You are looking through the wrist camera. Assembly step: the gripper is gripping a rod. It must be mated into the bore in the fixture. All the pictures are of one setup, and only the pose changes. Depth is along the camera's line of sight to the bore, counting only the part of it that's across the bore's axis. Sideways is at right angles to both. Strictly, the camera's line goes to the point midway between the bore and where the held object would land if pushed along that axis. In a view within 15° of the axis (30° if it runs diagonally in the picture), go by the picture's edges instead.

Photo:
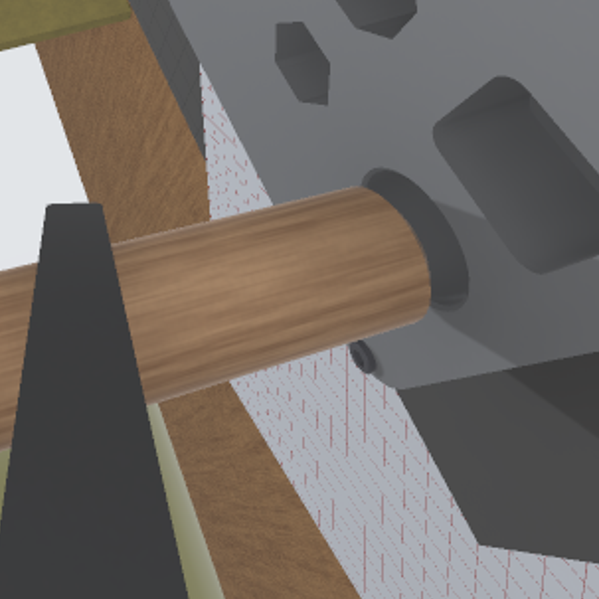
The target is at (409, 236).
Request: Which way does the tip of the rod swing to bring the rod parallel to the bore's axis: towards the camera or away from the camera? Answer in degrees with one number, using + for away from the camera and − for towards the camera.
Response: -4
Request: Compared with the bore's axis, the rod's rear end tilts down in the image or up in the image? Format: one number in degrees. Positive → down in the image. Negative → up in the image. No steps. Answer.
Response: -4

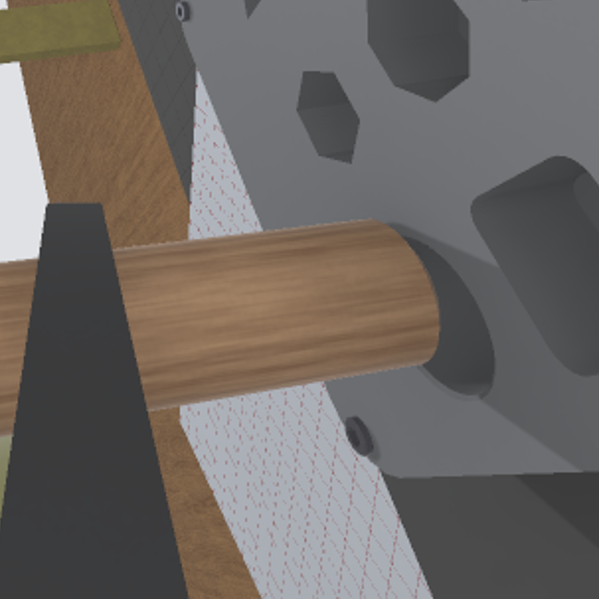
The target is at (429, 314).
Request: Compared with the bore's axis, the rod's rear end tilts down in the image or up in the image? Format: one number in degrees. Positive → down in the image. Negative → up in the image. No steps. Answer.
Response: -4

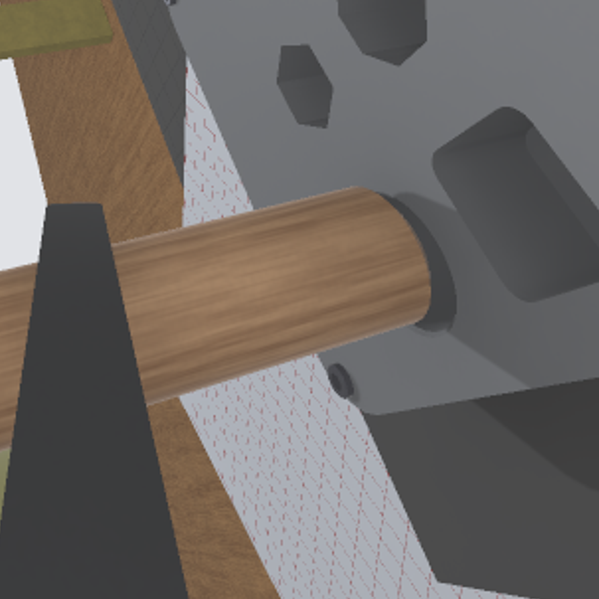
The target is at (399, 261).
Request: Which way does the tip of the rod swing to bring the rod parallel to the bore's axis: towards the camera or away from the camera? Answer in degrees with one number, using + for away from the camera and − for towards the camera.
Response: 0
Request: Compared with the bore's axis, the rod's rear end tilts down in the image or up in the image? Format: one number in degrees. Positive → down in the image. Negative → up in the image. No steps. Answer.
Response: 0

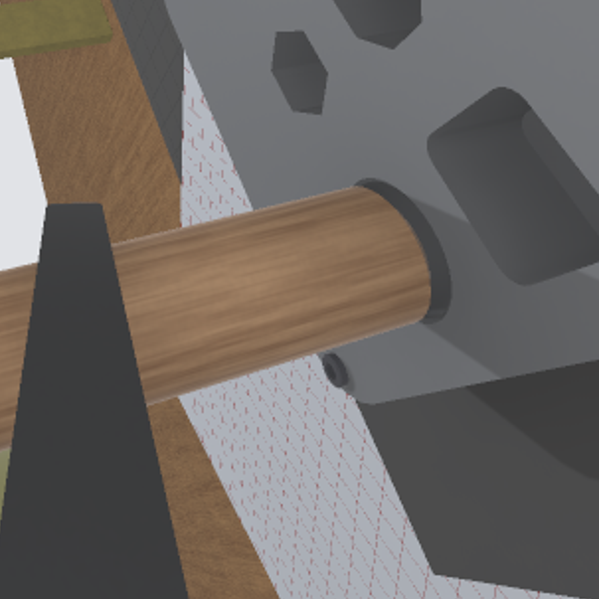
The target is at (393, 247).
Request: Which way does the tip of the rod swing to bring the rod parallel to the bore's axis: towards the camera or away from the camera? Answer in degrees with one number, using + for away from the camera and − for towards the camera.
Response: 0
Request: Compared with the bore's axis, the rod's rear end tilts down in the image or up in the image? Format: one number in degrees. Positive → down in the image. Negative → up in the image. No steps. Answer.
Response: 0

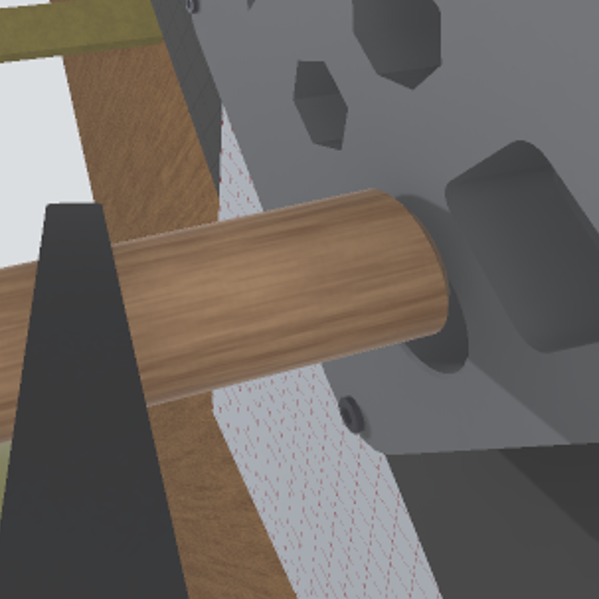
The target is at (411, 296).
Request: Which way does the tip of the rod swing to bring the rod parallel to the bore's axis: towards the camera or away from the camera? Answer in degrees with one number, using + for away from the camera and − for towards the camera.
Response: 3
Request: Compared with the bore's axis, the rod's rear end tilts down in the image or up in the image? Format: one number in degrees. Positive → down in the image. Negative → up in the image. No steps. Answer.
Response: 2

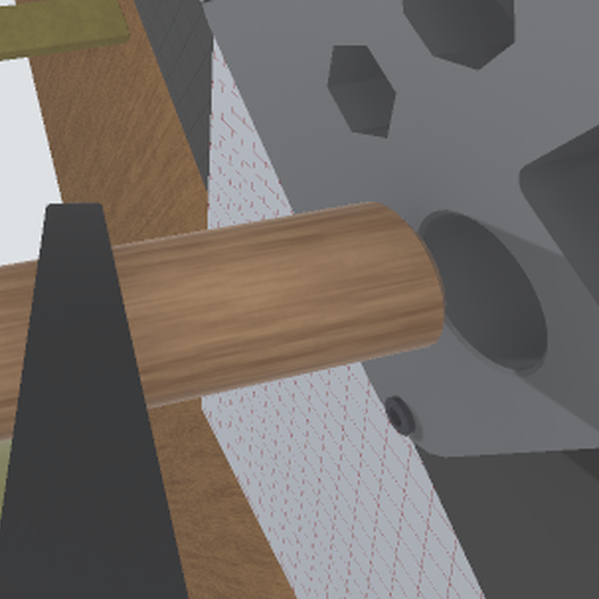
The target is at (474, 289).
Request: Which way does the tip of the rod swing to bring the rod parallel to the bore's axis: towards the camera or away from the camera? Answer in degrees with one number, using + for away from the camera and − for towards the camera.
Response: 2
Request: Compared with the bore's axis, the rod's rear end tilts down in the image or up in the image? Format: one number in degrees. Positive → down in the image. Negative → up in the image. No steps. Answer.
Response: -2

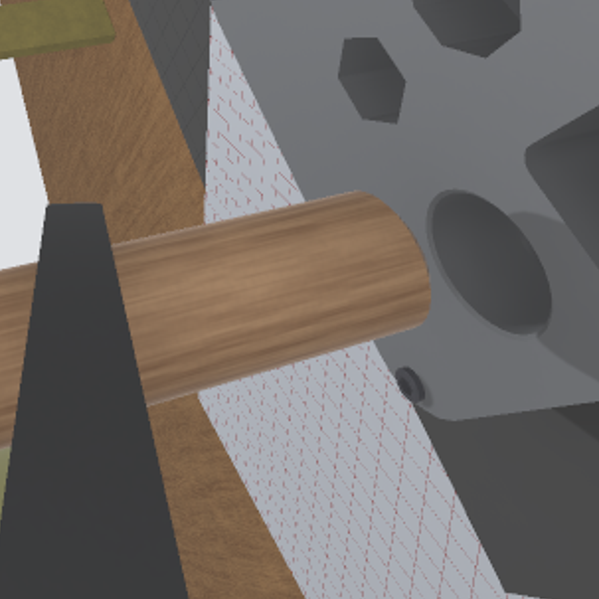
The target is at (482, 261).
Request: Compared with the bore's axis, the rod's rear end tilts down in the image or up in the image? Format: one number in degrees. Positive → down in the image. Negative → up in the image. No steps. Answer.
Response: -1

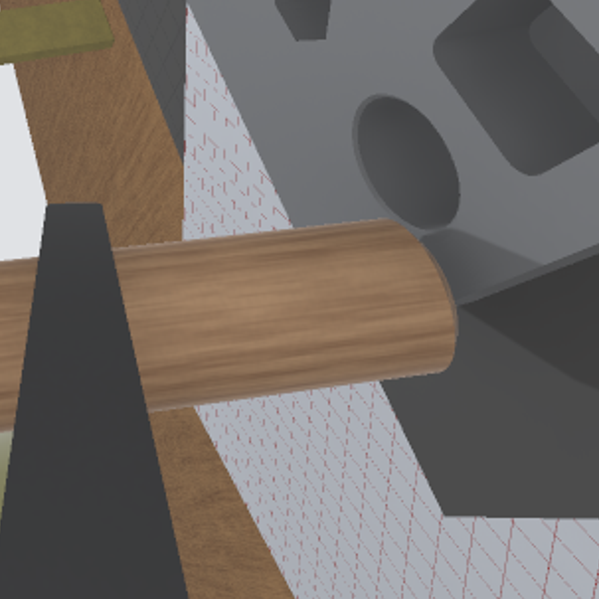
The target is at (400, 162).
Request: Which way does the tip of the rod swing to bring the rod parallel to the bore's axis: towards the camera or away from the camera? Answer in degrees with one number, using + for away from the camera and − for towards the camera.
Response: 6
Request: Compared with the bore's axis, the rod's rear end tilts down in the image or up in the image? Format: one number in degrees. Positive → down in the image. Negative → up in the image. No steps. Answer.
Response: -7
